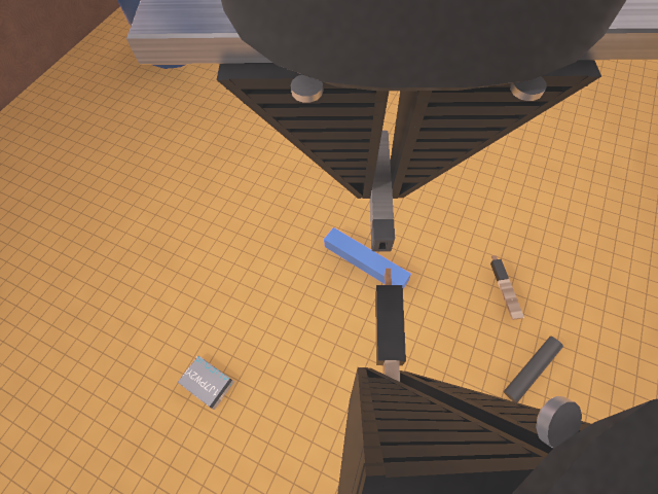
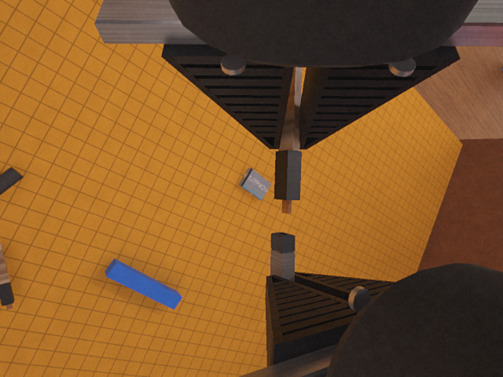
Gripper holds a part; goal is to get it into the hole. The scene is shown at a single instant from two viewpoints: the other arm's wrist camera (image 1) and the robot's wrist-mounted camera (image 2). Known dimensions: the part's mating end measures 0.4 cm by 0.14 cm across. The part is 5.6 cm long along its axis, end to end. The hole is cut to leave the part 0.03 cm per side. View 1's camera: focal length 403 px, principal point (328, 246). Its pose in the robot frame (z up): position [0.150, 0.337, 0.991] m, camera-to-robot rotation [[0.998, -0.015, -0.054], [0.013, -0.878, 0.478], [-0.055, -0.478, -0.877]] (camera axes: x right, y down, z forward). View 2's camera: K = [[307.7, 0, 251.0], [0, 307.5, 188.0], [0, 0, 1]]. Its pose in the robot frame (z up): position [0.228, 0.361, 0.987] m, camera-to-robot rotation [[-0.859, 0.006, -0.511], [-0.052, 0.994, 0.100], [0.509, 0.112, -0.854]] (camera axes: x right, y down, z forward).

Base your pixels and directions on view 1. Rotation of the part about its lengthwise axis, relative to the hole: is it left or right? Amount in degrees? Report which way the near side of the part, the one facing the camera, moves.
Can't tell exactly from this view: probably between 12.0 degrees left and 19.0 degrees right. A closer look or another angle would help.
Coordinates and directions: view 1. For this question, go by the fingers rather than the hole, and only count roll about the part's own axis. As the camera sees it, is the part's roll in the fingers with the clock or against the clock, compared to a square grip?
against the clock
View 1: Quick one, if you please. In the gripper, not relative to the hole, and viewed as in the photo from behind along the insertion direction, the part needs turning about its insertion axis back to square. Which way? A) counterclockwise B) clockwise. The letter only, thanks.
B
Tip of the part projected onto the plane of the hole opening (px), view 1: (386, 241)
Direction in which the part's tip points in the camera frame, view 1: [0.03, -0.91, 0.41]
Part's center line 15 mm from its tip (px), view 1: (389, 329)
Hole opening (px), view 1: (382, 246)
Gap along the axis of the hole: 8.2 mm
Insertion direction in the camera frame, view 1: [0.01, -0.91, 0.41]
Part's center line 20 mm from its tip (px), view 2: (288, 158)
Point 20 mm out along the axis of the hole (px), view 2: (283, 181)
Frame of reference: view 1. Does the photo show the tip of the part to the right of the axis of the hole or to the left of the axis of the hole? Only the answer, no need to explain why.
Right
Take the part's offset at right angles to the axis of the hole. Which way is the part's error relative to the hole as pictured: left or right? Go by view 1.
Right
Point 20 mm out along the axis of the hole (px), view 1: (386, 319)
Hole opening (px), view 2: (282, 233)
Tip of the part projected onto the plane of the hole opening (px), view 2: (286, 235)
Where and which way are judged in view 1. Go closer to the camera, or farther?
Farther.
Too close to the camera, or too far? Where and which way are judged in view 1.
Too close.
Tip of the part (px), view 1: (387, 270)
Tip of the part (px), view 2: (286, 213)
